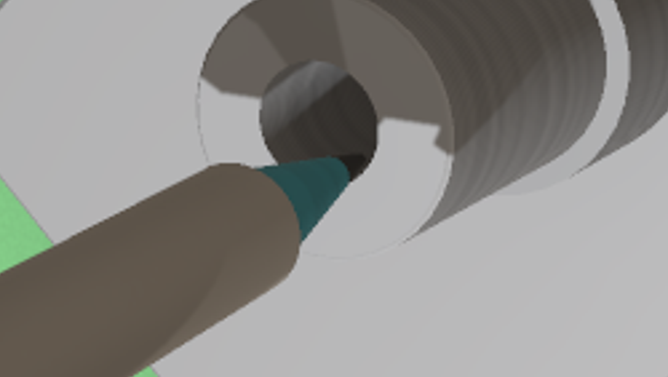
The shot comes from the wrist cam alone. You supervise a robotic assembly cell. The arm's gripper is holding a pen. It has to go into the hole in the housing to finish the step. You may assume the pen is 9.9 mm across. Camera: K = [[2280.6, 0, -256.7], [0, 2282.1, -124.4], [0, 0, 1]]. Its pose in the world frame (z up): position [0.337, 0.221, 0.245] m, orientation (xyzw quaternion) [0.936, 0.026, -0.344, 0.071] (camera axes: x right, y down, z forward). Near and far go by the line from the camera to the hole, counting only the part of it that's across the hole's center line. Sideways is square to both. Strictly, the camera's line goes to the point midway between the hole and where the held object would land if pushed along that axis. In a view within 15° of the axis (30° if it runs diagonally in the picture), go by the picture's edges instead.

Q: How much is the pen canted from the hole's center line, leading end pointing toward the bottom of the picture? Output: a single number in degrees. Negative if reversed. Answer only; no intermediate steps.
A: -2.0

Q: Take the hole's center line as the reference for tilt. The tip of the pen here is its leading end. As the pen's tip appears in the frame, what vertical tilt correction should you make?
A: Tip tilted down

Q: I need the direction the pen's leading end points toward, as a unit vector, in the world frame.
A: [-0.03, 0.02, -1.00]

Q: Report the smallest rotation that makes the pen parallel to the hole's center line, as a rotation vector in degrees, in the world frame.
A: [-1, -2, 0]

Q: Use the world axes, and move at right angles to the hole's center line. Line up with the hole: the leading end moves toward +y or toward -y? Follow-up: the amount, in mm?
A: +y, 2.2 mm

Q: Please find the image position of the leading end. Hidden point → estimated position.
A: (360, 159)

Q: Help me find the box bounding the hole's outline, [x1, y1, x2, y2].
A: [259, 60, 378, 187]

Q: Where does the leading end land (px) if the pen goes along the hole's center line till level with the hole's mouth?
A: (361, 158)

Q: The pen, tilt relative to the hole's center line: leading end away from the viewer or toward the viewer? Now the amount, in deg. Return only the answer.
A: away, 0.7 degrees

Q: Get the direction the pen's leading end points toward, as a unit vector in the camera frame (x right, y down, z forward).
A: [0.62, -0.14, 0.77]

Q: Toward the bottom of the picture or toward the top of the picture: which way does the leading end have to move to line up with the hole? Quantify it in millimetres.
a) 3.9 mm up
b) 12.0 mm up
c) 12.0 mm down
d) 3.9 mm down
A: a

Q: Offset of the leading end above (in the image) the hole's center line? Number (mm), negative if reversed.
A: -3.9

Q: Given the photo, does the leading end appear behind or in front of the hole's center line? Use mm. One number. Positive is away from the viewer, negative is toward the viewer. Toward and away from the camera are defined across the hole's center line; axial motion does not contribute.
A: -2.1

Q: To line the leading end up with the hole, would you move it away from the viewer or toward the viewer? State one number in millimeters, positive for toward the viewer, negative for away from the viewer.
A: -2.1

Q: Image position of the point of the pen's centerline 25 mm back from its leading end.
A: (216, 240)

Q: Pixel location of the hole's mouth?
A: (318, 124)

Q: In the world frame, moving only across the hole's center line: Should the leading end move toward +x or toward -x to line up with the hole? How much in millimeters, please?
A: -x, 3.9 mm

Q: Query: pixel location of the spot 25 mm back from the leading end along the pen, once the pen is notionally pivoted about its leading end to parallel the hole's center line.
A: (207, 230)
